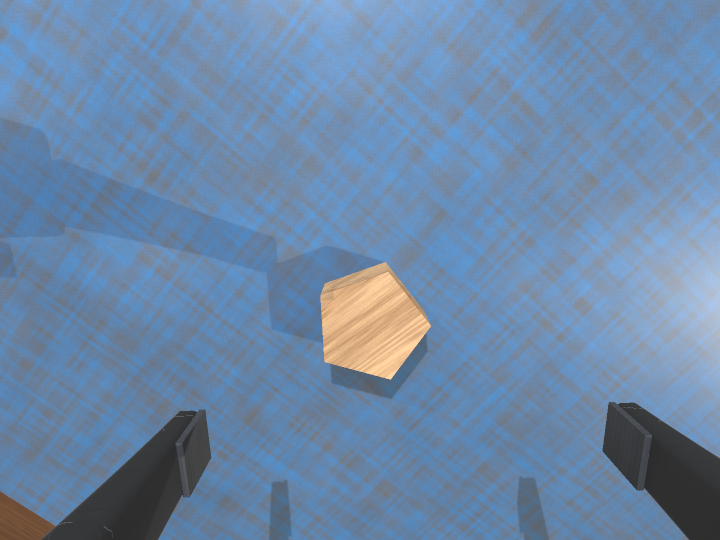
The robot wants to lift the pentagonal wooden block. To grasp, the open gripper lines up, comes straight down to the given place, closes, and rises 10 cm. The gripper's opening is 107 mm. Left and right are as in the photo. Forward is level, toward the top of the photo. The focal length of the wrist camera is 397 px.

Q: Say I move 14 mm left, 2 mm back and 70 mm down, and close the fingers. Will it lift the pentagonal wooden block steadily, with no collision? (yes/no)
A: yes

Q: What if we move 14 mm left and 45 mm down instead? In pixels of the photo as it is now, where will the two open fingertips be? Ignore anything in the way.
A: (217, 359) and (497, 353)

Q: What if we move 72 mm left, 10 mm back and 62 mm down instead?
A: (97, 363) and (346, 358)

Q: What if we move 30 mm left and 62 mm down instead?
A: (194, 342) and (447, 337)

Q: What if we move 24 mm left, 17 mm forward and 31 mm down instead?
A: (169, 331) and (485, 324)

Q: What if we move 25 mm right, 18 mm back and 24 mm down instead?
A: (313, 436) and (631, 430)

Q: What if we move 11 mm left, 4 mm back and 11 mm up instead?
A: (151, 474) and (583, 467)

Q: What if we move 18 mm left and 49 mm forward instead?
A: (117, 254) and (557, 244)
